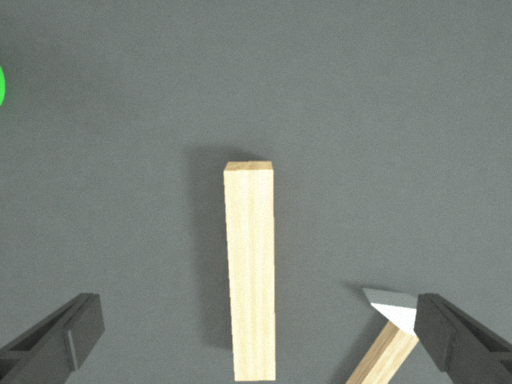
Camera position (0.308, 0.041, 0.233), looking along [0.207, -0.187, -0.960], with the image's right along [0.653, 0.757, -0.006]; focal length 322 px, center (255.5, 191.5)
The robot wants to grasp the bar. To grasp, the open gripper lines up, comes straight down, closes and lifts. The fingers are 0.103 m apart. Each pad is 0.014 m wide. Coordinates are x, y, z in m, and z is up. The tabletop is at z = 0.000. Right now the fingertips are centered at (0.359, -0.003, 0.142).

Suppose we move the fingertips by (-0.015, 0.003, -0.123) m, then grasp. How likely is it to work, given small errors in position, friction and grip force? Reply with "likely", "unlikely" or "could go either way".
likely

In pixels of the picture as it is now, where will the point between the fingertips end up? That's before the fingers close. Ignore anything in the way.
(247, 181)

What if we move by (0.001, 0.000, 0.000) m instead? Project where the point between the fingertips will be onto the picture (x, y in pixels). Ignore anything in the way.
(259, 313)

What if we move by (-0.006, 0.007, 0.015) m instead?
(263, 318)
